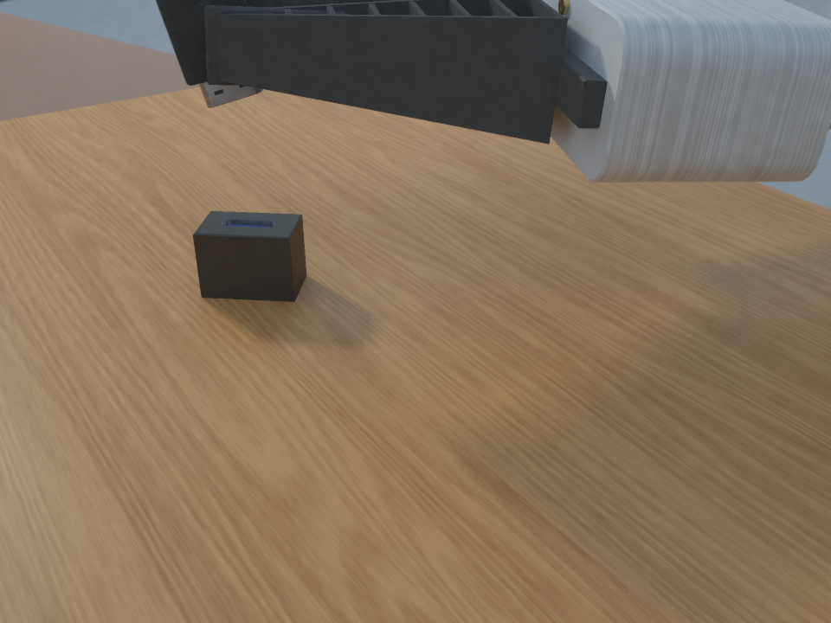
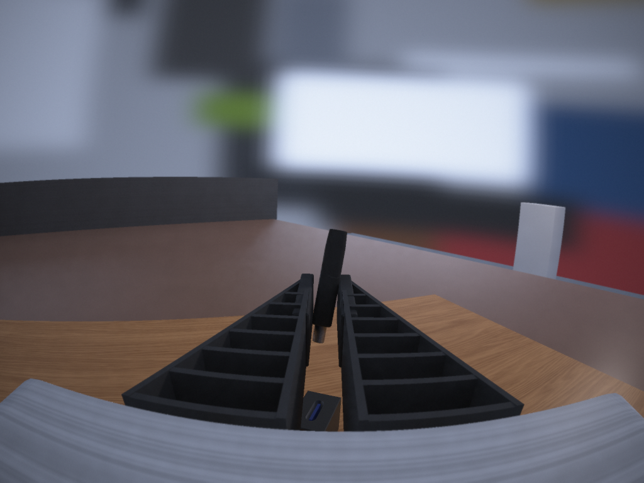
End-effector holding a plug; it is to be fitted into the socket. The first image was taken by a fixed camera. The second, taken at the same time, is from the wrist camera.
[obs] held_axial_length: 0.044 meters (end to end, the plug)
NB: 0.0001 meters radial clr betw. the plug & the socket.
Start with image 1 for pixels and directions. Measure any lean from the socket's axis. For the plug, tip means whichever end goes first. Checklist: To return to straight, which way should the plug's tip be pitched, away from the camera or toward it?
The tip should be pitched 8° away from the camera.
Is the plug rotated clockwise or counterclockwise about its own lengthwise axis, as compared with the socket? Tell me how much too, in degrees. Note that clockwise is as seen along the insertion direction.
Counterclockwise, 17 degrees
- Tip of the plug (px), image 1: [235, 99]
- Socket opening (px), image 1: [248, 223]
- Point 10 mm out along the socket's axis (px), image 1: [245, 191]
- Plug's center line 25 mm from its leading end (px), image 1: [203, 8]
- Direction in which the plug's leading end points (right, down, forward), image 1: [0.26, 0.88, 0.40]
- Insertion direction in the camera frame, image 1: [0.01, 0.87, 0.49]
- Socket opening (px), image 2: [315, 410]
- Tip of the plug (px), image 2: [318, 338]
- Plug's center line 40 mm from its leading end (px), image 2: [335, 242]
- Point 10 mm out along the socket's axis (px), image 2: [315, 392]
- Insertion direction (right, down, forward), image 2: [-0.05, 0.99, 0.16]
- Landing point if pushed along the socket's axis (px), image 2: [315, 410]
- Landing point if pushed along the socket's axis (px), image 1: [248, 223]
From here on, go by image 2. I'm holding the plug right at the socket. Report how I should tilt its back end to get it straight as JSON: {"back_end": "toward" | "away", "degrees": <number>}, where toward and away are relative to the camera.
{"back_end": "toward", "degrees": 14}
